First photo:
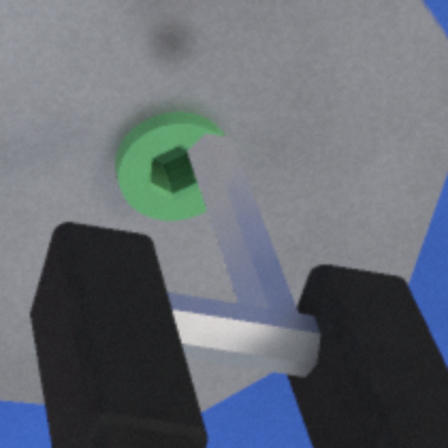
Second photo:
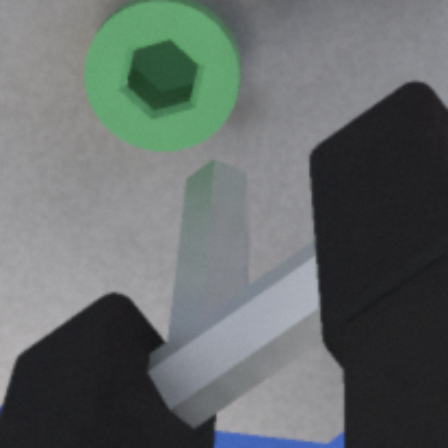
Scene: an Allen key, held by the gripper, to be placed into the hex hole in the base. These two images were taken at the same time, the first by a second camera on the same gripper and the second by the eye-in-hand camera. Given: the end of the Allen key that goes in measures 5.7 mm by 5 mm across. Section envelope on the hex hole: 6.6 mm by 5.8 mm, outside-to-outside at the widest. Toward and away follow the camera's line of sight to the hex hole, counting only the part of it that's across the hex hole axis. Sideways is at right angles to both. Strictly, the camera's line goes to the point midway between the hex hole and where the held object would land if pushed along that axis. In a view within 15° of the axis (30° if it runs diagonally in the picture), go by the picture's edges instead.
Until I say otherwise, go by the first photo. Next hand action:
Tilt the Allen key's tail end 3 deg to the far side, pivoting on its tip. Roll it 20 deg clockwise, as seen from its tail end. Move the Allen key 4.5 mm left and 7.9 mm to the far side. Then slide it straight in.

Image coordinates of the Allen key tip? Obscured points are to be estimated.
[212, 153]

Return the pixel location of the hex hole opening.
[176, 172]

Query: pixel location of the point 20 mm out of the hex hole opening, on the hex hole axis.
[210, 275]

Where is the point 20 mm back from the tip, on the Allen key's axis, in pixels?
[247, 252]

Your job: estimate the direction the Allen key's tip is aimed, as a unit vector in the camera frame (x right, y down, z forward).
[0.00, -0.44, 0.90]

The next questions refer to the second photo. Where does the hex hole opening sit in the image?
[161, 77]

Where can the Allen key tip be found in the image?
[218, 190]

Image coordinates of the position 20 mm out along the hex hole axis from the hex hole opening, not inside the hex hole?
[134, 142]

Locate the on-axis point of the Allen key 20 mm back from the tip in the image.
[212, 280]

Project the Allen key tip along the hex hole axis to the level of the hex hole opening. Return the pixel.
[226, 156]

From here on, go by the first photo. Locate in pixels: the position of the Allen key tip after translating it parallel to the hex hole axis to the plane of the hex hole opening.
[195, 107]

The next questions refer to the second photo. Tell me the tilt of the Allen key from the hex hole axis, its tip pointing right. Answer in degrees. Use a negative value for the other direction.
-3

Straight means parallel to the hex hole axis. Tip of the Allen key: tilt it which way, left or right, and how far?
3° to the right
